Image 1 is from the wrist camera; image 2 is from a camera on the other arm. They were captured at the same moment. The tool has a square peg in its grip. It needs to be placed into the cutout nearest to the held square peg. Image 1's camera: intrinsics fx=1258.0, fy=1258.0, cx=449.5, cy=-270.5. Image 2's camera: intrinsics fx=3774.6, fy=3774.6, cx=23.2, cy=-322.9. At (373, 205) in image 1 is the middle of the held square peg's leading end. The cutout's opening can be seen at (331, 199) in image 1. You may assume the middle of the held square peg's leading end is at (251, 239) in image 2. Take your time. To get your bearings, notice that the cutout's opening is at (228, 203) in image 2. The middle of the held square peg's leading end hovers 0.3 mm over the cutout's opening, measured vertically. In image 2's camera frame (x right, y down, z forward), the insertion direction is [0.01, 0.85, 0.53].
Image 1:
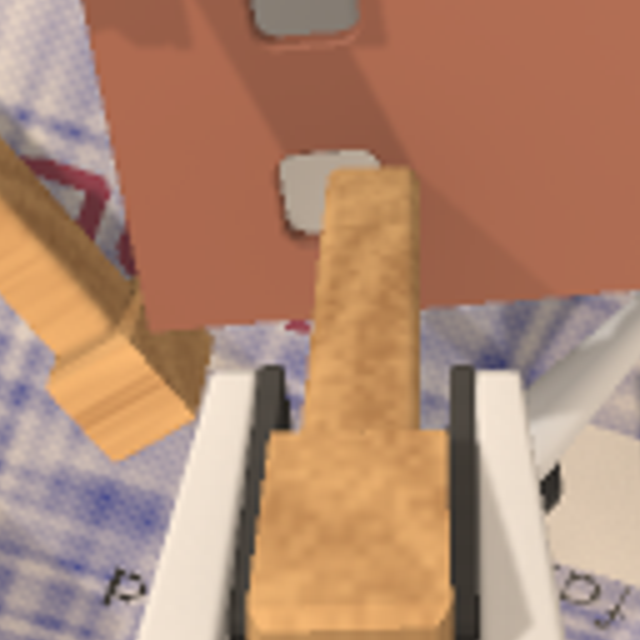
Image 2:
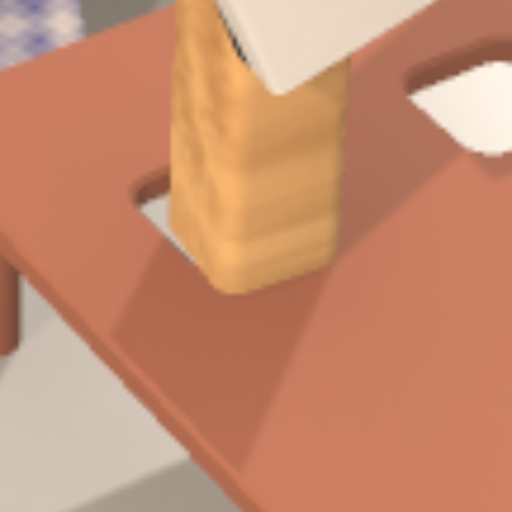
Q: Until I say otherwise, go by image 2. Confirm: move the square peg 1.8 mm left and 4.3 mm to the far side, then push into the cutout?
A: No. Turn the square peg 6° counterclockwise, as seen from its back end. Then make that move, and guide it straight in.
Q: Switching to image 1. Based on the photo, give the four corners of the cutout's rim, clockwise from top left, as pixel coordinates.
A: (273, 159), (377, 150), (389, 239), (287, 248)
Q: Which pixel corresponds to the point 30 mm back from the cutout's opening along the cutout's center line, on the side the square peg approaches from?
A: (300, 418)
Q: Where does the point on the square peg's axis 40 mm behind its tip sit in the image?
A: (358, 527)
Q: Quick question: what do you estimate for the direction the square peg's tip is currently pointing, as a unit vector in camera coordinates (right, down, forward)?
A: [-0.03, -0.28, 0.96]
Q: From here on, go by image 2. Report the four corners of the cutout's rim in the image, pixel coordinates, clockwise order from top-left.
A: (122, 188), (248, 136), (336, 219), (207, 274)
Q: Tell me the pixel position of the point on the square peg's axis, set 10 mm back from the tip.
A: (257, 134)
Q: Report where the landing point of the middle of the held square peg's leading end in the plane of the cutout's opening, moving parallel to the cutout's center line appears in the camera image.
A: (251, 242)
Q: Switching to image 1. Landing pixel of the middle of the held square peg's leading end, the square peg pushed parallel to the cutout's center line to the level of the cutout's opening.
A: (373, 204)
